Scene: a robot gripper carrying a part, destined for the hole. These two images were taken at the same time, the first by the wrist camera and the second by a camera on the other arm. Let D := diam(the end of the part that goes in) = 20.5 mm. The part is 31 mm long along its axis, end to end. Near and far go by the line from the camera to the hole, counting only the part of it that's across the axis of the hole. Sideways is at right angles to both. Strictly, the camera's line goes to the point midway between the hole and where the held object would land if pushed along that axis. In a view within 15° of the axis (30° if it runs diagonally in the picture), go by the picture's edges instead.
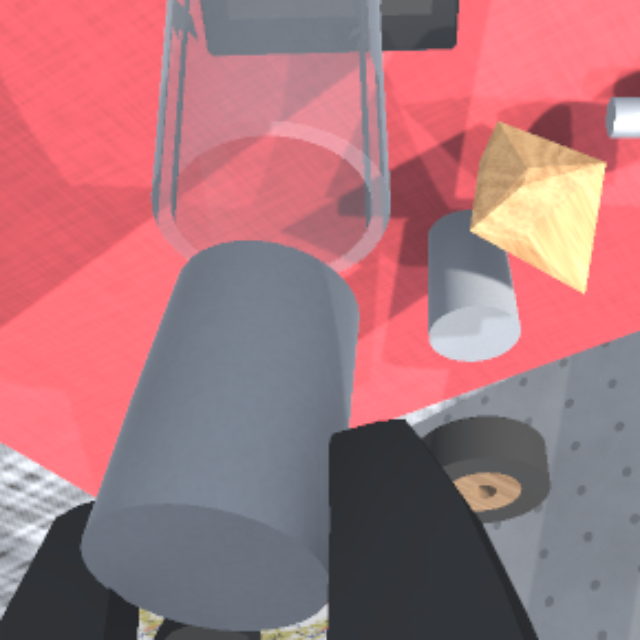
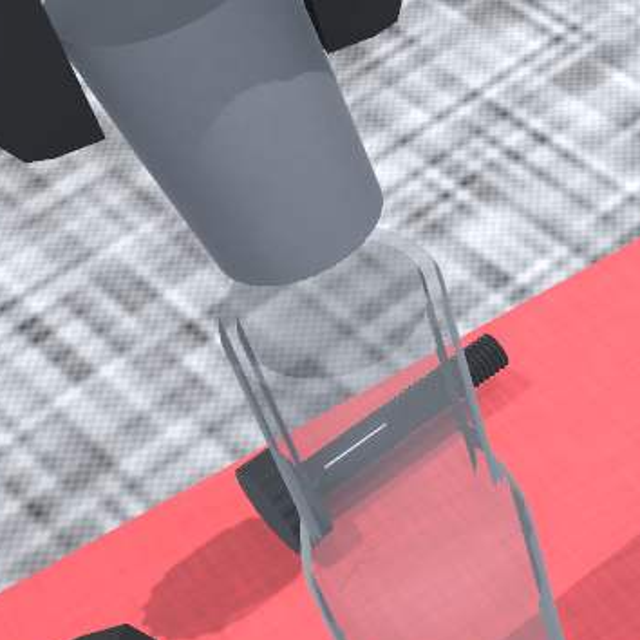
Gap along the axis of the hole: 12.9 mm
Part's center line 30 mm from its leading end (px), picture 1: [207, 565]
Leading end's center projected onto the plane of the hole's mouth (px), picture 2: [329, 306]
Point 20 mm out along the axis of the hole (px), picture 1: [270, 364]
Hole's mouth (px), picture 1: [272, 210]
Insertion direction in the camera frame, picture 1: [-0.04, -0.85, 0.52]
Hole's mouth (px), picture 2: [332, 305]
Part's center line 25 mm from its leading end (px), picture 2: [186, 24]
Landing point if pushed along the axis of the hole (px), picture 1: [268, 210]
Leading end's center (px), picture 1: [267, 306]

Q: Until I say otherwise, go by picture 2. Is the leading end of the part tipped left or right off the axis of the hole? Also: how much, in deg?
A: Right, 8 degrees

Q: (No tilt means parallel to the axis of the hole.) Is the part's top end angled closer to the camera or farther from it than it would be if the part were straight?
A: It's angled farther from the camera.

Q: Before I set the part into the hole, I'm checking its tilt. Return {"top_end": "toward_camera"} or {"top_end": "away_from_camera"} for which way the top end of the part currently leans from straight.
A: {"top_end": "away_from_camera"}
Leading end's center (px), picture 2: [298, 223]

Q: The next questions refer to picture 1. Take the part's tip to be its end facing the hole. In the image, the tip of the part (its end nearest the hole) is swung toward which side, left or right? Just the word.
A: right
